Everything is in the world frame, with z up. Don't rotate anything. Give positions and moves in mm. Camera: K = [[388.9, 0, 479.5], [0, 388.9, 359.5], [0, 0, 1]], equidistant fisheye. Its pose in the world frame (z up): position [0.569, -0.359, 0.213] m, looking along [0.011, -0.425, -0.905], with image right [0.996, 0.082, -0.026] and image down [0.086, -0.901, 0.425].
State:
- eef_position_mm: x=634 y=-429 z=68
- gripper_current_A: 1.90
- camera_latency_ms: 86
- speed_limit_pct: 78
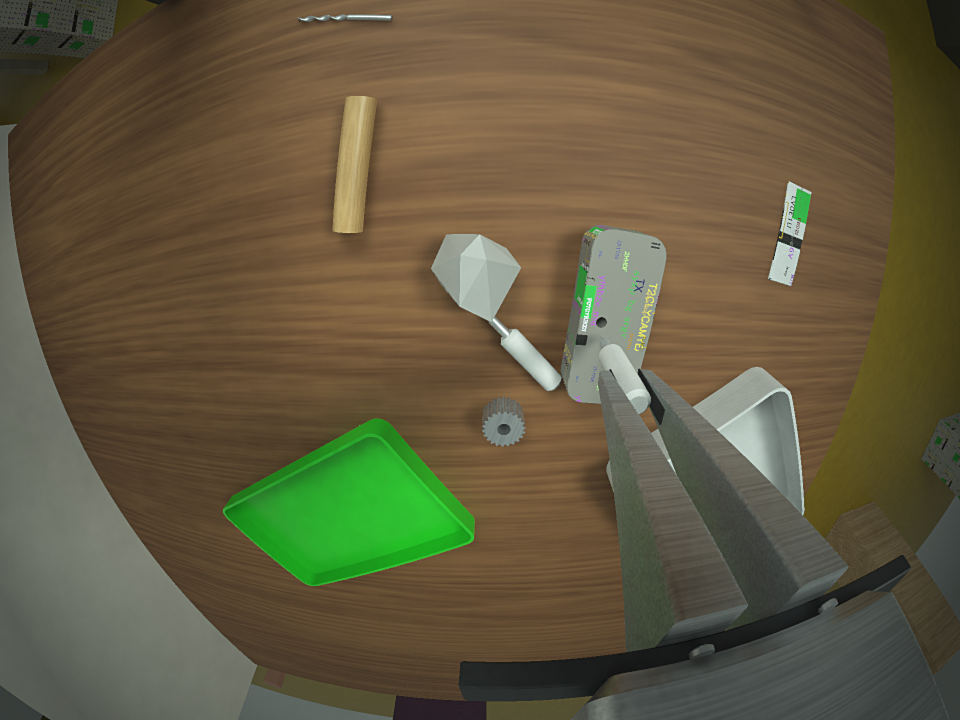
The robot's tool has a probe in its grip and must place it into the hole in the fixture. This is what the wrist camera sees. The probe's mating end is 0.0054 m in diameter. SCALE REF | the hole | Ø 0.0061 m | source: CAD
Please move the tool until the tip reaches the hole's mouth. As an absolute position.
x=633 y=-421 z=67
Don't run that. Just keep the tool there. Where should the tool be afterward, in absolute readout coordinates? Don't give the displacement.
x=634 y=-429 z=68
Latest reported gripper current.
1.90 A
